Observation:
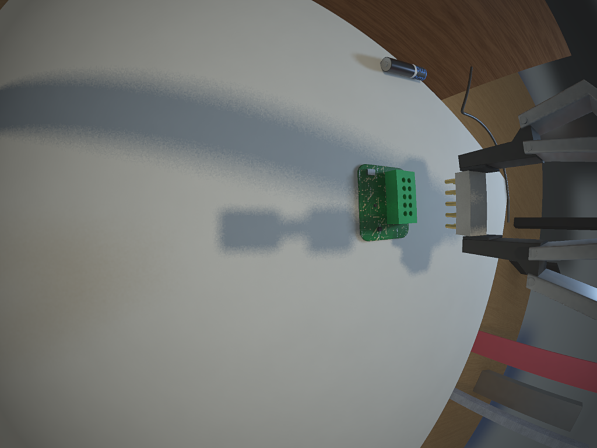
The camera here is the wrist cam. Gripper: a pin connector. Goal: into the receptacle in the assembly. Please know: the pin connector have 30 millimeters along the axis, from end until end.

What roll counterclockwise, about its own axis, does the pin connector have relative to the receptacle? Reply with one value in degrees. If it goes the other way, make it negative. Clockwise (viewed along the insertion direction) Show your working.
Across its leading end, its midline runs from (449, 180) to (450, 227)
Matched to the receptacle, that would run from (449, 180) to (450, 227)
So it's rolled about 0°
Answer: 0

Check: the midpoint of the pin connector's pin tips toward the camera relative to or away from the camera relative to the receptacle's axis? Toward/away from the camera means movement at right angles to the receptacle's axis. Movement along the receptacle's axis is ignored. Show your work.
Leading end at (450, 203), receptacle at (407, 196)
Gap along the axis ≈ 62.5 mm
Pushed straight in, it lands at (393, 207)
Its miss has a component of 14.3 px toward the camera
Scale that way ≈ 0.72 px/mm
Offset = 14.3 / 0.72 = 19.9 mm
Answer: Toward

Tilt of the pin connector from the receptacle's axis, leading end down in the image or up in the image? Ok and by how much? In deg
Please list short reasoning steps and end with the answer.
Leading end at (450, 203)
20 mm back along its center line: (469, 203)
If it were straight, that would be at (473, 202)
The difference has a component of 0.5 px down in the image
At about 1.49 px/mm, that's 0.5 / 1.49 = 0.3 mm
Its tail end leans asin(0.3 / 20) = 1° that way, so its leading end points up in the image
Answer: Up, 1°

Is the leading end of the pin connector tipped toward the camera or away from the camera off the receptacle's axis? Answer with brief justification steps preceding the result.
If it were straight, the pin connector would be seen about 57° from end-on
It's seen about 41° from end-on
Its tail end leans 57 - 41 = 16° toward the camera, so its leading end points away from the camera
Answer: Away
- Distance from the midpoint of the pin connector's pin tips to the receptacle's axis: 21.6 mm
